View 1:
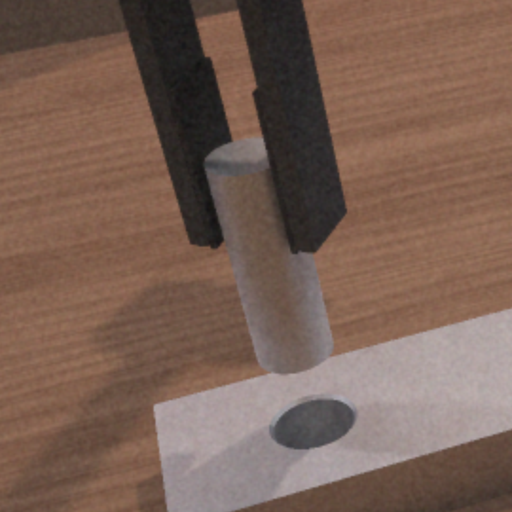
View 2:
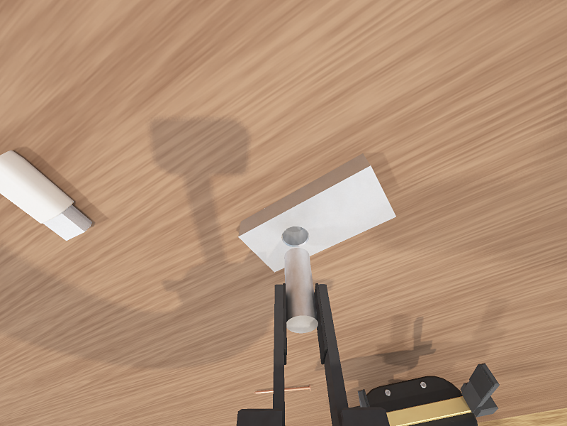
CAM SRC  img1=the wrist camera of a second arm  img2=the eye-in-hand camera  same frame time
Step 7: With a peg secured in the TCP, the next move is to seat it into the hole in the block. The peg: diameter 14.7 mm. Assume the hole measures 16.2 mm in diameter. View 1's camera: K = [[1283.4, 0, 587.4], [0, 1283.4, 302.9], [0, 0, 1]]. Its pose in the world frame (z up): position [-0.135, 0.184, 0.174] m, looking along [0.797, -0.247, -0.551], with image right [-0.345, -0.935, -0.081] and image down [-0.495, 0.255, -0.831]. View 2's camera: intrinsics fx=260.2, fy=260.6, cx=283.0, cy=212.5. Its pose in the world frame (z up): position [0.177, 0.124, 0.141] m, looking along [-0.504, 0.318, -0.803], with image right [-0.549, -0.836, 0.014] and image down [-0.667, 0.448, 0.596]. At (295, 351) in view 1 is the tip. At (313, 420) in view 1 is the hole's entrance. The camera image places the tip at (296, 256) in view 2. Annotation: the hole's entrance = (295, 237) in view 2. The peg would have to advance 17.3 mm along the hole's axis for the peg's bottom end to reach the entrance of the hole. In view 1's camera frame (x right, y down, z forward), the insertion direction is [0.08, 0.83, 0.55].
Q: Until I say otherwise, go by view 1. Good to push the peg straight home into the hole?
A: Yes. It's lined up and straight, so slide it straight in.
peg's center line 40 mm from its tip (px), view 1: (249, 168)
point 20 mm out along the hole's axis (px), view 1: (292, 339)
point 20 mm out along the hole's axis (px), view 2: (297, 260)
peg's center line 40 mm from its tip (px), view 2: (301, 319)
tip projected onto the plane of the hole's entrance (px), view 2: (295, 237)
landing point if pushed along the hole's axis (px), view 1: (313, 420)
